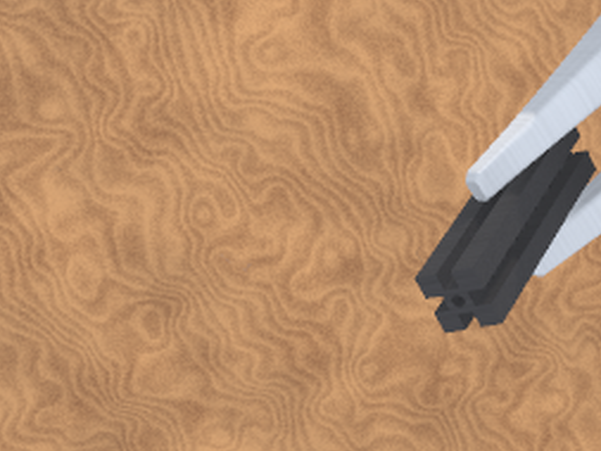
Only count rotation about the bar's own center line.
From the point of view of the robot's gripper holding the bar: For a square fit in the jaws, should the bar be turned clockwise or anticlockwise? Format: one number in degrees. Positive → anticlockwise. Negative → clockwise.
-6

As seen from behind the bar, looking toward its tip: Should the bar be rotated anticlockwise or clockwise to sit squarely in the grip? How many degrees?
clockwise, 6°

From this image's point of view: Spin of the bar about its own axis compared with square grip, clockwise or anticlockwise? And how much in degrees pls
clockwise, 6°
